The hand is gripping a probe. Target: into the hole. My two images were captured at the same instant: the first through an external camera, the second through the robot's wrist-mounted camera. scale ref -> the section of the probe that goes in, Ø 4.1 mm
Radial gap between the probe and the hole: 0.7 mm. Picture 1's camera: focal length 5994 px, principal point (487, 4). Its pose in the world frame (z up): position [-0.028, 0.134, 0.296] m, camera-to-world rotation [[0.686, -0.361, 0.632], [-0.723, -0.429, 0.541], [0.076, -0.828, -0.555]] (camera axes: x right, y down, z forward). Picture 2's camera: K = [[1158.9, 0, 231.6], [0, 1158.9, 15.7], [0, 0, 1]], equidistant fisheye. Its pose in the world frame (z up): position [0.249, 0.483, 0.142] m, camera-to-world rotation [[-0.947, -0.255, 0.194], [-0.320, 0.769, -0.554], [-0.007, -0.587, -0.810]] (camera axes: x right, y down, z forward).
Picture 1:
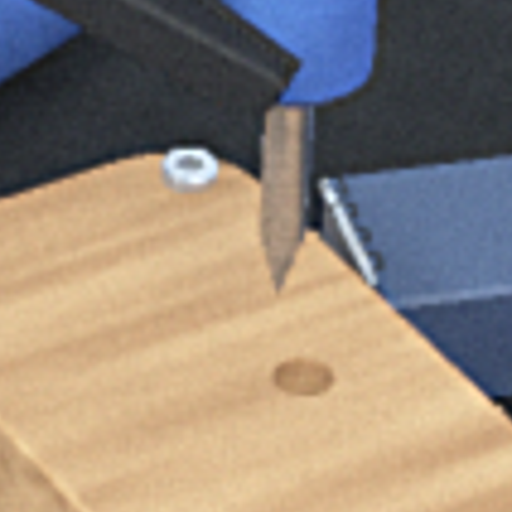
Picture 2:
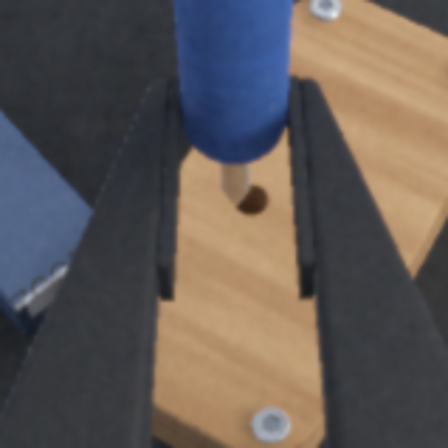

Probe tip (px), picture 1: (277, 289)
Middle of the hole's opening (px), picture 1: (303, 377)
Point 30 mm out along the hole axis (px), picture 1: (325, 88)
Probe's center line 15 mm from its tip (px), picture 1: (288, 145)
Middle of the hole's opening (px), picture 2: (251, 199)
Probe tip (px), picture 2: (235, 204)
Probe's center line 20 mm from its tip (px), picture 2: (234, 135)
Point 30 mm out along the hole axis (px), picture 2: (252, 94)
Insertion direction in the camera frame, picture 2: [0.01, 0.59, 0.81]
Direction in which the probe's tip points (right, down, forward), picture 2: [0.01, 0.59, 0.81]
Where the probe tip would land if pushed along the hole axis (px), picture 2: (235, 223)
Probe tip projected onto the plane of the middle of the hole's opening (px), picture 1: (273, 348)

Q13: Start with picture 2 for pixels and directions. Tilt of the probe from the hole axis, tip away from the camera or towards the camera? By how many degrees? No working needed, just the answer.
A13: 0°

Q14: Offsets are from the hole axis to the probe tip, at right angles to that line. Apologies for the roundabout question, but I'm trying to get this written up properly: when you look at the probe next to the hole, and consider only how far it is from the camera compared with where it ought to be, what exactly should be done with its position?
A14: Move it farther from the camera

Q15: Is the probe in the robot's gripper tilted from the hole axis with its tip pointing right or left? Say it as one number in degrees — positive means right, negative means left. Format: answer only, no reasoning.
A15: 0

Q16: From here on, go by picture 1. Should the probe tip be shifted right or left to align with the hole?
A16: Right

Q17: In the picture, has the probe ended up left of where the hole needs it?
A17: Yes
